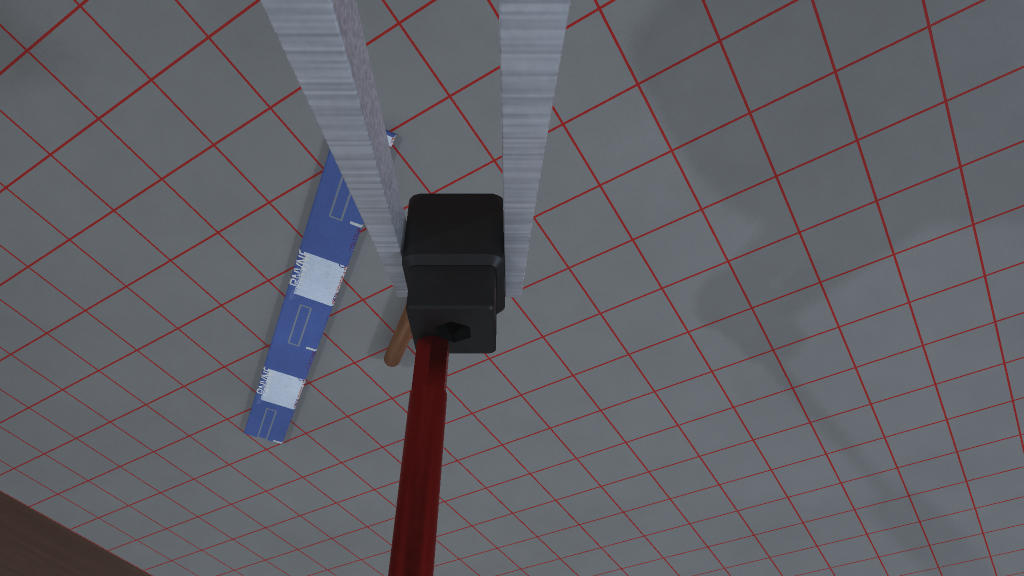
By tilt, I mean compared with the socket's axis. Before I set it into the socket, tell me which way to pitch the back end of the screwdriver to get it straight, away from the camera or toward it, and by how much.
Away from the camera by 5°

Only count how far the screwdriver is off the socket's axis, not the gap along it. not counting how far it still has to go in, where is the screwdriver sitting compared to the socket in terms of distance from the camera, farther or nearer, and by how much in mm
farther, 3.4 mm

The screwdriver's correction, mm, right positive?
3.1 mm
